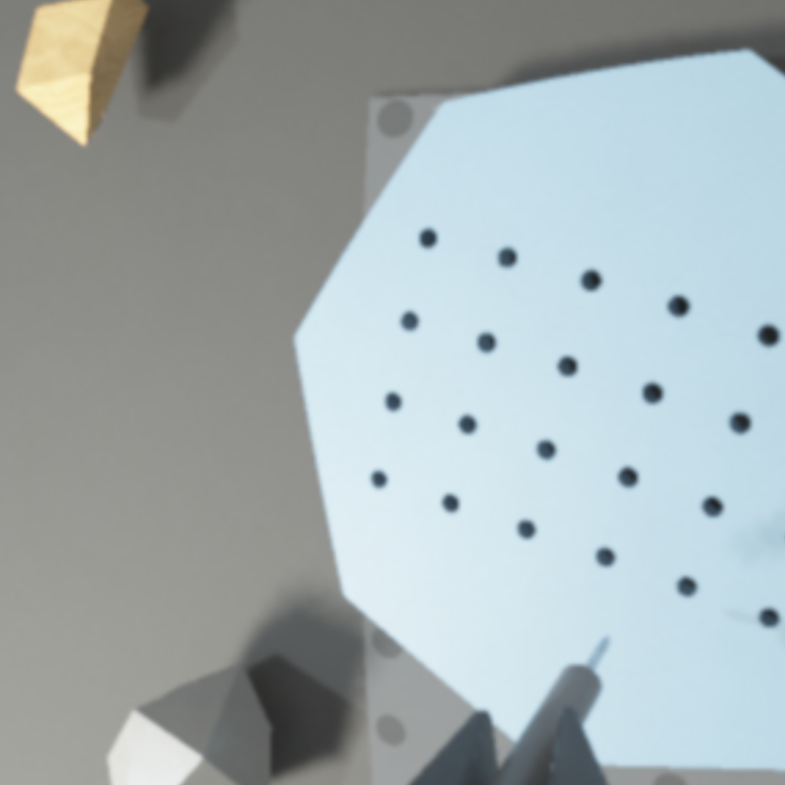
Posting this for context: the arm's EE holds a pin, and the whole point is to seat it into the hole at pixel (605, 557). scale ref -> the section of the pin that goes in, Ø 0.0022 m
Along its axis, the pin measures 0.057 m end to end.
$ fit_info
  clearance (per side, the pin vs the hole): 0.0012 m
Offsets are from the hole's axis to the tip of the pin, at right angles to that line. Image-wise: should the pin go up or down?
Up
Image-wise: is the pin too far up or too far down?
Too far down
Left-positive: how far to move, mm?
6.7 mm
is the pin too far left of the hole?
no
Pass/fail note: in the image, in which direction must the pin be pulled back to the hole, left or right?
Left
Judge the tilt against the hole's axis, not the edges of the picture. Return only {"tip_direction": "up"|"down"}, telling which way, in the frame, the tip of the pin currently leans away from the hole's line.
{"tip_direction": "up"}
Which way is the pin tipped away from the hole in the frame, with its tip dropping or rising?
rising
